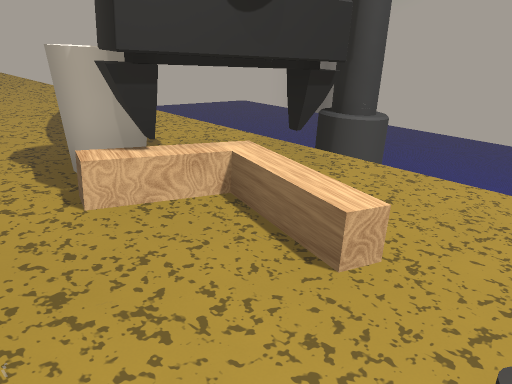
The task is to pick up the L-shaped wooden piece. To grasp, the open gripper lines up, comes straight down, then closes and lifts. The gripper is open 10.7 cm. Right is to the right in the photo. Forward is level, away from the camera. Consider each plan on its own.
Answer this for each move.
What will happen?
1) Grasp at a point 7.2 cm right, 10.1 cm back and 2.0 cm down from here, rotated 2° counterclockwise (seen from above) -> It's held firmly, and lifts cleanly.
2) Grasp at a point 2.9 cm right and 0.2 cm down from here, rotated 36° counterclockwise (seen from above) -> The fingers miss it, and close on air.
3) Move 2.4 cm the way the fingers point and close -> A finger hits the L-shaped wooden piece on the way in.
